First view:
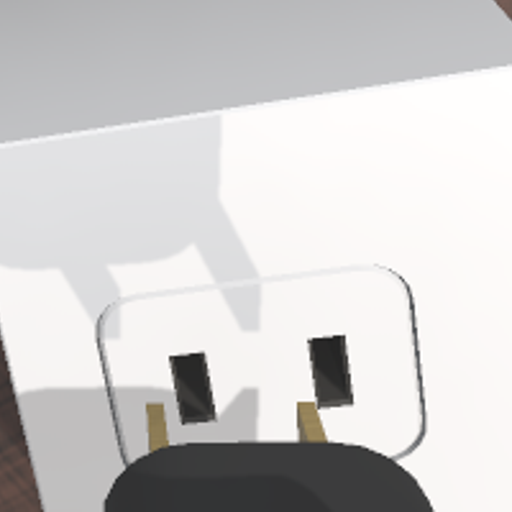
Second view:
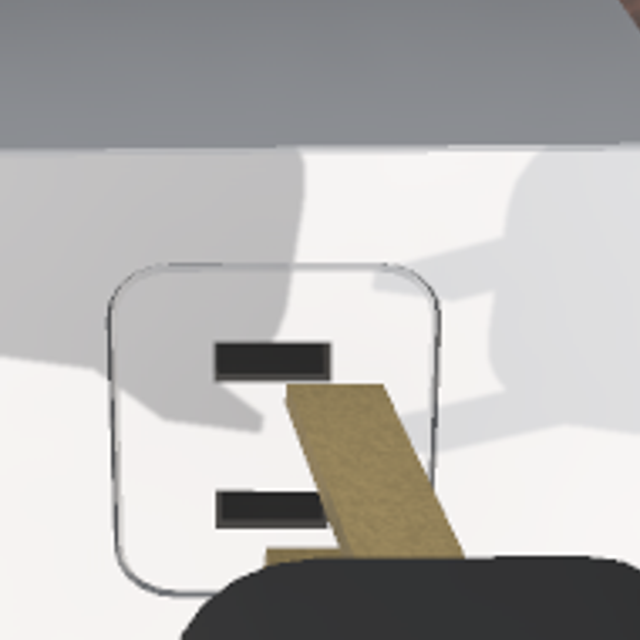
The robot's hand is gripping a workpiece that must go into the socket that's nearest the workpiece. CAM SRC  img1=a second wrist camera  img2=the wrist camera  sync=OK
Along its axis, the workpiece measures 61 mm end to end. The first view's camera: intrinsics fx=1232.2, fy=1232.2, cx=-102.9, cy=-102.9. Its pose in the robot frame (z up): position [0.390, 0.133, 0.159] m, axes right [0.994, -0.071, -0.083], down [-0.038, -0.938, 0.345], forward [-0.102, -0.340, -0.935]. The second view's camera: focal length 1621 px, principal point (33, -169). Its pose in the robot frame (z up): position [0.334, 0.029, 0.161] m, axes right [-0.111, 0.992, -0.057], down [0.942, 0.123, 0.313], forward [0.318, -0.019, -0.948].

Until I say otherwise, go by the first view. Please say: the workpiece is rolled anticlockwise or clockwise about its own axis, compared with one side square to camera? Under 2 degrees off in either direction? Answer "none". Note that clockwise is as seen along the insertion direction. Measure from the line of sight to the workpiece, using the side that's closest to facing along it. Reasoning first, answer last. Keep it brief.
Across its tip, its midline runs from (147, 433) to (315, 431)
Square to the camera, that would run from (149, 442) to (313, 421)
So it's rolled about 8° clockwise
Final answer: Clockwise

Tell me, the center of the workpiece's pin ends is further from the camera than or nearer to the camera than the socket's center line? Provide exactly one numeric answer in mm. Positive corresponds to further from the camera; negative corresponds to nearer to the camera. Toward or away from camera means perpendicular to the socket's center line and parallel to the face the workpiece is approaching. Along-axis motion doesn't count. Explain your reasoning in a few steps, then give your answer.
The first view: tip at (230, 432), socket at (261, 380)
The second view: tip at (320, 472), socket at (272, 437)
Let g be the gap along the axis, d the offset away from the first view's camera, and s the offset to the right in the first view
s ≈ -3.8 mm
In the first view it looks 3.6 mm out along the axis: 0.67 g + 0.74 d + 0.02 s = 3.6
In the second view it looks 2.8 mm across the axis (right is positive): -1.0 d - 0.04 s = 2.8
Solving: g = 8.4 mm, d = -2.6 mm
Final answer: -2.6

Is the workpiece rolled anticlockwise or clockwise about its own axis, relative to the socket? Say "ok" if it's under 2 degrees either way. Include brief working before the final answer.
Across its tip, its midline runs from (147, 433) to (315, 431)
Matched to the socket, that would run from (148, 440) to (314, 423)
So it's rolled about 6° clockwise
Final answer: Clockwise

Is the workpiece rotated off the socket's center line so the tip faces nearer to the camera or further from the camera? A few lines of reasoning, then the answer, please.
If it were straight, the workpiece would be seen about 44° from end-on
It's seen about 36° from end-on
Its rear end leans 44 - 36 = 8° nearer to the camera, so its tip points further from the camera
Final answer: Further
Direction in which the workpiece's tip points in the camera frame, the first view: [0.13, -0.21, 0.97]
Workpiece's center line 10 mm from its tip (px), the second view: (363, 584)
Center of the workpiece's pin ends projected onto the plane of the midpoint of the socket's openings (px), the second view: (307, 390)
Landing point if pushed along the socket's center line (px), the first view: (215, 365)
